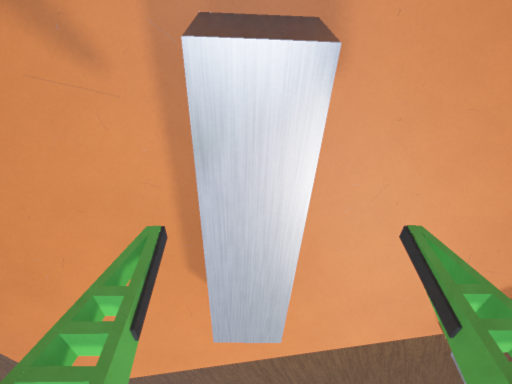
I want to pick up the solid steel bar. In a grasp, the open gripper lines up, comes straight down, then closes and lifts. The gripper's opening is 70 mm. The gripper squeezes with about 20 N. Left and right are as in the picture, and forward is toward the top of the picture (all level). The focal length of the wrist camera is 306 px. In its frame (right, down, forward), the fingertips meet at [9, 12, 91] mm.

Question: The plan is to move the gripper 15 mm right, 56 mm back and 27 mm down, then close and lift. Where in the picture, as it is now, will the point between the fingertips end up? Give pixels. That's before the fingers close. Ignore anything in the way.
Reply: [303, 270]

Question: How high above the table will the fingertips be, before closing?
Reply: 15 mm

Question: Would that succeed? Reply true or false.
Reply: false

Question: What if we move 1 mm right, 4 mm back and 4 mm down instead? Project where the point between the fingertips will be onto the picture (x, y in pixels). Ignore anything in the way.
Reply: [285, 232]

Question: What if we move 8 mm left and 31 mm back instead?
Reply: [256, 291]
